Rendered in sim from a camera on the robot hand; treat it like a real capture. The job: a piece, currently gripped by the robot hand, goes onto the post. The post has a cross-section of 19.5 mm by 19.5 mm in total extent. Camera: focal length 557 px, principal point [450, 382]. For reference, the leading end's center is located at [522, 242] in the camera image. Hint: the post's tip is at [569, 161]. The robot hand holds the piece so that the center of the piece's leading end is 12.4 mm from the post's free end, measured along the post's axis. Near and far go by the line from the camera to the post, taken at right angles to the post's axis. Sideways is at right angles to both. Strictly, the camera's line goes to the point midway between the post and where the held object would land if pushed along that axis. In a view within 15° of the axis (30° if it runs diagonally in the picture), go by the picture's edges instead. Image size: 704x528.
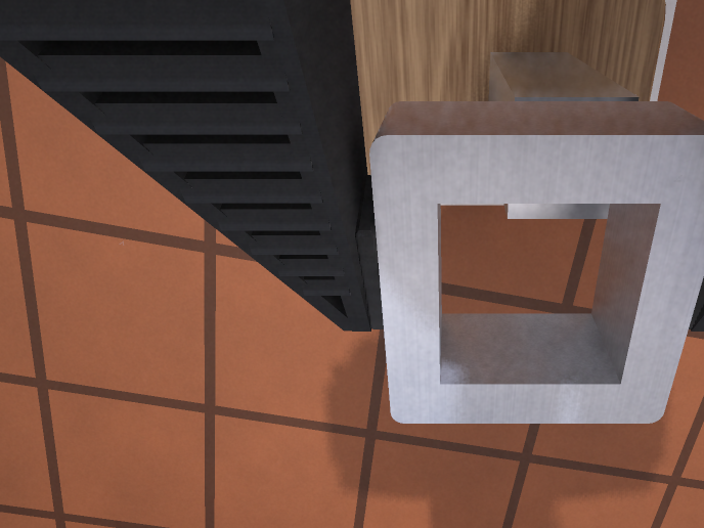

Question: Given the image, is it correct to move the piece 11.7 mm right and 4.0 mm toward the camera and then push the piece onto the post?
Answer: Yes. It's already straight, so go ahead.
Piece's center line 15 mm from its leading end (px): [533, 284]
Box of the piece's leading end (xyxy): [385, 100, 680, 349]
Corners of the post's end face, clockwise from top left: [514, 97], [639, 97], [617, 219], [507, 219]
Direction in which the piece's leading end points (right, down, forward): [0.00, -0.59, 0.81]
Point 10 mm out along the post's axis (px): [580, 179]
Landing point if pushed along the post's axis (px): [514, 215]
